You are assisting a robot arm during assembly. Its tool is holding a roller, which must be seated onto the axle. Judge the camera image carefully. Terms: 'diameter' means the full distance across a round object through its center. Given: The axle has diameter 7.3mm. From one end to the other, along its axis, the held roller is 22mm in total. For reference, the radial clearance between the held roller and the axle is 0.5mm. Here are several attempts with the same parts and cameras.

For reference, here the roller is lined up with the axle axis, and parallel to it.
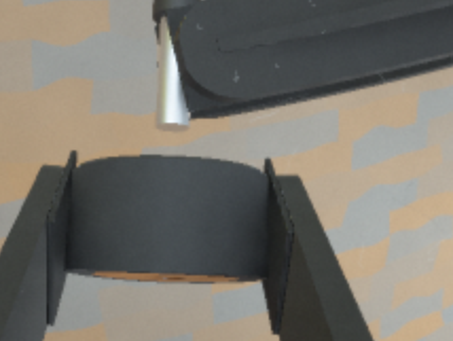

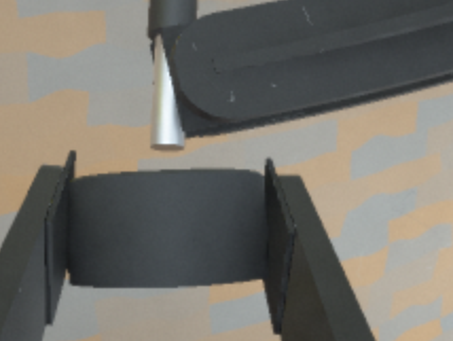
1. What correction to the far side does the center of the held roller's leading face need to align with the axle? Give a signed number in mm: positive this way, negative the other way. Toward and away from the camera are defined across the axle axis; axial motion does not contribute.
0.0
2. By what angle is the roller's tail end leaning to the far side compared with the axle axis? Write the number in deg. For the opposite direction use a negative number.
5.4
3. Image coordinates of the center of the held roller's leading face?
[165, 179]
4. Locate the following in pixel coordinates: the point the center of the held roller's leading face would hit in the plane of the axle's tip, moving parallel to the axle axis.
[167, 147]
